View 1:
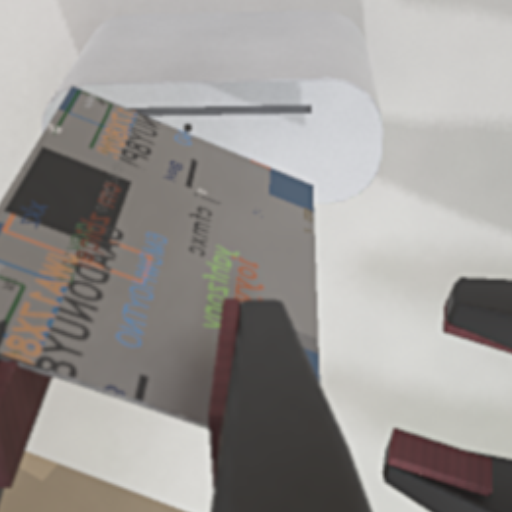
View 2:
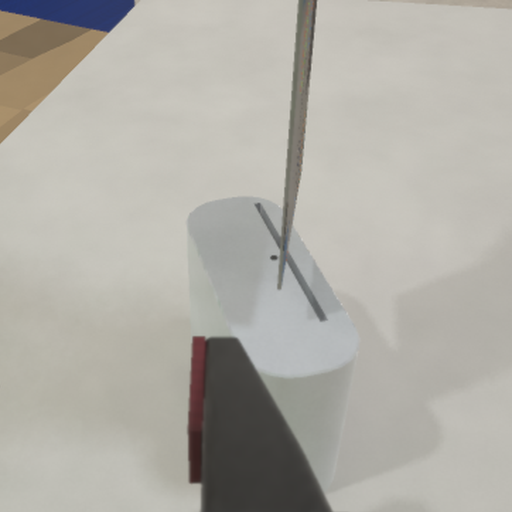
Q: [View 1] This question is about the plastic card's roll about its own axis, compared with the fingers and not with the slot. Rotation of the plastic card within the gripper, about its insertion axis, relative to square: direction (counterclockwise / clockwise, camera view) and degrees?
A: clockwise, 24°
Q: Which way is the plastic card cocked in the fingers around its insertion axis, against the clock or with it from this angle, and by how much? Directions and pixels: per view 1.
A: With the clock, 24°
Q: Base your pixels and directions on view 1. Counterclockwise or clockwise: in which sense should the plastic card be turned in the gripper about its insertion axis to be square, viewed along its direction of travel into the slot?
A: Counterclockwise
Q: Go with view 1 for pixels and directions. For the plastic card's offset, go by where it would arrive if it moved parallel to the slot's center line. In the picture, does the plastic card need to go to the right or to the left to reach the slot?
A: It needs to go to the left.
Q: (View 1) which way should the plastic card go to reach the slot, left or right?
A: left
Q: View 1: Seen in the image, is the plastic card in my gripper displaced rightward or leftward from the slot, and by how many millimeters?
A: Rightward, 3 mm
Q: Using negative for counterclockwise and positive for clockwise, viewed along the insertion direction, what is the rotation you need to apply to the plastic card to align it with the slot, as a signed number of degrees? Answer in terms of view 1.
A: -25°
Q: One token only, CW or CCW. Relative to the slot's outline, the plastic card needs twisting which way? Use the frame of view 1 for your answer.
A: CCW
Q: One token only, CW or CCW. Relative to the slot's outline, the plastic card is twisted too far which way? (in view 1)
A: CW
